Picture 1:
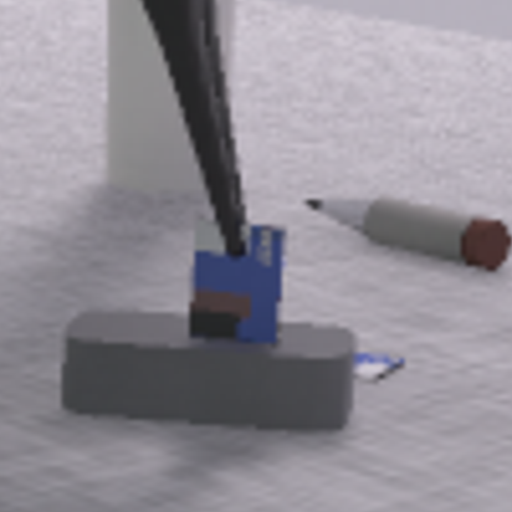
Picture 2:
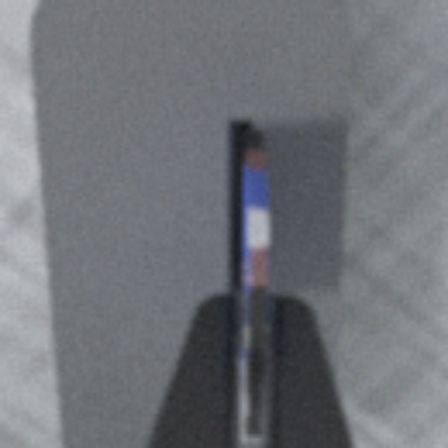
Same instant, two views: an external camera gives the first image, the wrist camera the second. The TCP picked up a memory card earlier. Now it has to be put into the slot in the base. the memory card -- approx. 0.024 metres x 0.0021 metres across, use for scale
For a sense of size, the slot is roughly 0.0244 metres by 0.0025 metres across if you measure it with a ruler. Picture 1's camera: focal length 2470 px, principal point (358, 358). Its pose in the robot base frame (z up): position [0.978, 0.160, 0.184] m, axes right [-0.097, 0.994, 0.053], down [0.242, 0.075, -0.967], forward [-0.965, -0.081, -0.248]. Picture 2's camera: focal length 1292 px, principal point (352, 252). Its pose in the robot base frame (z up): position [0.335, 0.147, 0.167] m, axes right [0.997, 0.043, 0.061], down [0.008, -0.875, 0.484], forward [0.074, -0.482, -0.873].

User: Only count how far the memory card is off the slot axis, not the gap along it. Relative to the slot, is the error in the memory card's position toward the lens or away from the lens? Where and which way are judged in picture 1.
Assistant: Toward the lens

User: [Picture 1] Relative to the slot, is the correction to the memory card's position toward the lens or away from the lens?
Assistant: Away from the lens

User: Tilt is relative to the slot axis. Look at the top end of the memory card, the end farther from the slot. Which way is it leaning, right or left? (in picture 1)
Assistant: Right

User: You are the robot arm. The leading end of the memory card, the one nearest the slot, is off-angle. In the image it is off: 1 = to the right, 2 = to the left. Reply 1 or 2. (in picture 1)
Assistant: 2

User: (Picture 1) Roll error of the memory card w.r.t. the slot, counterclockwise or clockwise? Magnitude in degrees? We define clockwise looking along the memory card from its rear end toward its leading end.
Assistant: 1.1 deg clockwise

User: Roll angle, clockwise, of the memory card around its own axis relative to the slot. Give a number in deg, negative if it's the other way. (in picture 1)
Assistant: 1.1

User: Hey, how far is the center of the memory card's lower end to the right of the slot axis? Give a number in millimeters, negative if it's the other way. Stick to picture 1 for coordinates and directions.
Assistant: -0.6
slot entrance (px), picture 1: (234, 339)
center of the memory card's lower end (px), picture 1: (232, 338)
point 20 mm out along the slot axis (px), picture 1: (237, 267)
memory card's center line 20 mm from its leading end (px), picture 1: (238, 267)
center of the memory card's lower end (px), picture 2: (252, 216)
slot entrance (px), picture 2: (242, 211)
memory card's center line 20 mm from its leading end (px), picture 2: (254, 292)
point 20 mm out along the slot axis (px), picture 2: (239, 291)
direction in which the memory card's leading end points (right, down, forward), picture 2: [-0.08, -0.45, 0.89]
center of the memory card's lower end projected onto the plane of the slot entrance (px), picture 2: (252, 214)
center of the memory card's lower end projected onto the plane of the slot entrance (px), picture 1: (232, 340)
